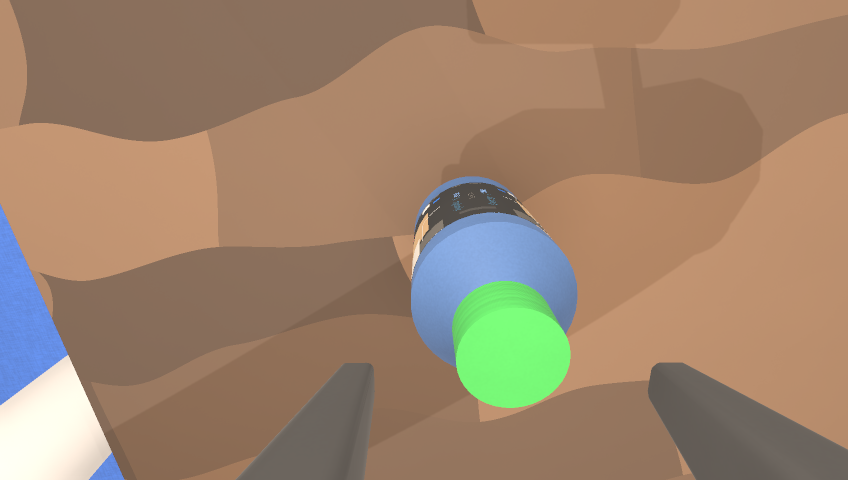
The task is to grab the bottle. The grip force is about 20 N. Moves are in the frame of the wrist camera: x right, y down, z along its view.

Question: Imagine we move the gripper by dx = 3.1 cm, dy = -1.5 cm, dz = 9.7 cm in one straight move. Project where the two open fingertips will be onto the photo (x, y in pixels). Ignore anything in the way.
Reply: (466, 281) and (614, 281)

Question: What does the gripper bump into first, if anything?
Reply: The bottle
